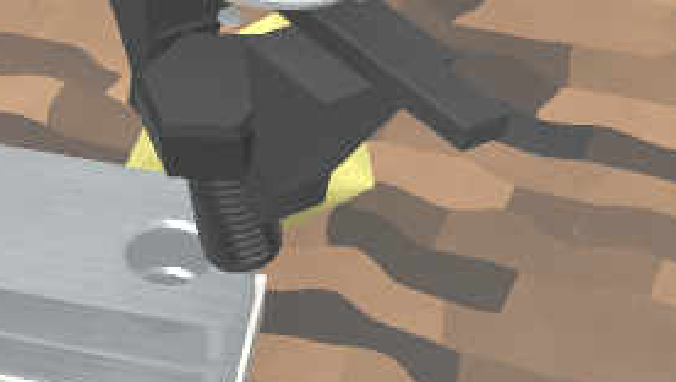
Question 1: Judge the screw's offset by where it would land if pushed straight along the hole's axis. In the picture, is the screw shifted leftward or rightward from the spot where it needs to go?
It's shifted rightward.
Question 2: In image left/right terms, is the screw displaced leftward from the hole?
No
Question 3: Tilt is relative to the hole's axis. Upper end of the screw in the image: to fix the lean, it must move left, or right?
right
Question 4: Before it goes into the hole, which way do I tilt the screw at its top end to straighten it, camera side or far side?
Far side
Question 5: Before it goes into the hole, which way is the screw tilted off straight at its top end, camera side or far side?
Camera side
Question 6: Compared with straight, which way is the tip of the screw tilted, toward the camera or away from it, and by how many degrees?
Away from the camera, 11°
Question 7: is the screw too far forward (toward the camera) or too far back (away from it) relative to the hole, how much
too far forward, 9 mm
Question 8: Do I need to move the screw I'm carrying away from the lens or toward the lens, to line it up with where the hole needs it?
I need to move it away from the lens.
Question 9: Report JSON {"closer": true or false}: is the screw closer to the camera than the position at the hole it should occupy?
{"closer": true}
